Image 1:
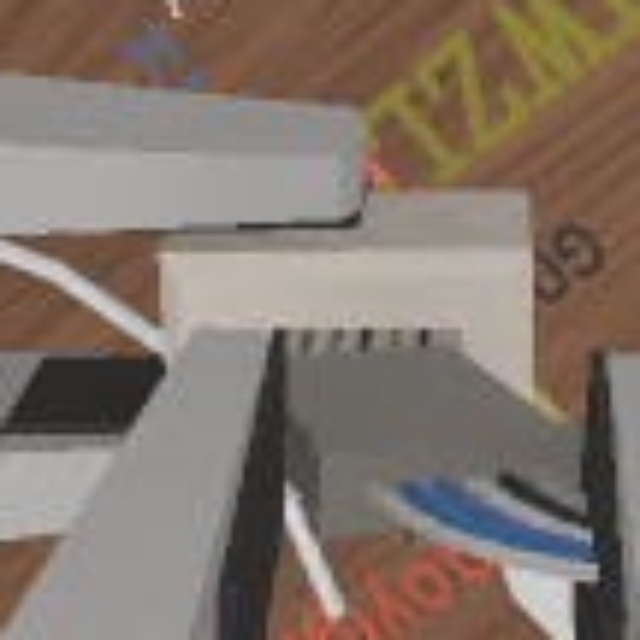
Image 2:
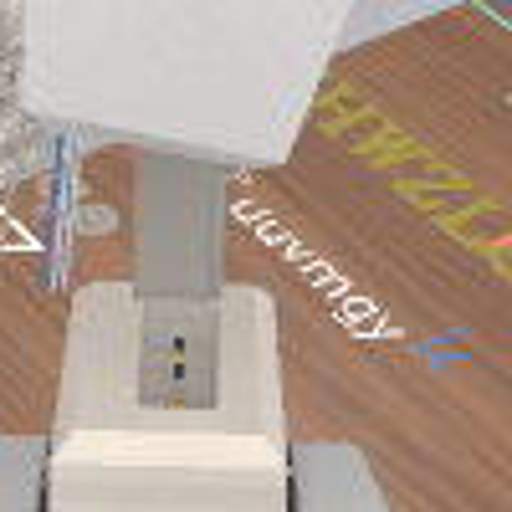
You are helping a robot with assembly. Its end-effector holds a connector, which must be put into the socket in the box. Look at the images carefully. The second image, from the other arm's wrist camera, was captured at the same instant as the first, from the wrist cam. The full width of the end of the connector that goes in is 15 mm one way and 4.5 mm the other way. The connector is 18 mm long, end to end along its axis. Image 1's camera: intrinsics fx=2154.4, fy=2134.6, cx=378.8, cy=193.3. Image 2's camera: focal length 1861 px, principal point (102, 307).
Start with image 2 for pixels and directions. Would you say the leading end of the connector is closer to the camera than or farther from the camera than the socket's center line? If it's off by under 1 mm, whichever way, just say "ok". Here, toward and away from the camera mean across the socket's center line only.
ok
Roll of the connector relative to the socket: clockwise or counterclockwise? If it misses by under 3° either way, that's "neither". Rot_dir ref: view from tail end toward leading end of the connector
clockwise
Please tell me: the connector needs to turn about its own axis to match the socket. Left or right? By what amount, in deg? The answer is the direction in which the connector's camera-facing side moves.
5° right
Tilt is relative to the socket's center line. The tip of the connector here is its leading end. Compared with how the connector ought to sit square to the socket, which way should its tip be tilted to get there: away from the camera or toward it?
Away from the camera
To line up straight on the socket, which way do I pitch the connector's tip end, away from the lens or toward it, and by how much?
Away from the lens, 24°
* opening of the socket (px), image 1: (346, 364)
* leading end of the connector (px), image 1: (344, 384)
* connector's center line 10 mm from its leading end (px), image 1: (402, 435)
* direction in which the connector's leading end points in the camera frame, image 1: [-0.36, -0.23, 0.90]
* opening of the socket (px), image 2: (178, 352)
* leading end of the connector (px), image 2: (180, 299)
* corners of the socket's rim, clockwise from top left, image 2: (143, 301), (216, 302), (219, 409), (136, 407)
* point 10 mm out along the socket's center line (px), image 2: (182, 205)
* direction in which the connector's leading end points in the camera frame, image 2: [-0.02, 1.00, 0.01]
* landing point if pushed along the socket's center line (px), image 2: (178, 351)
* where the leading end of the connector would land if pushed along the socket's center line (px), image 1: (347, 364)
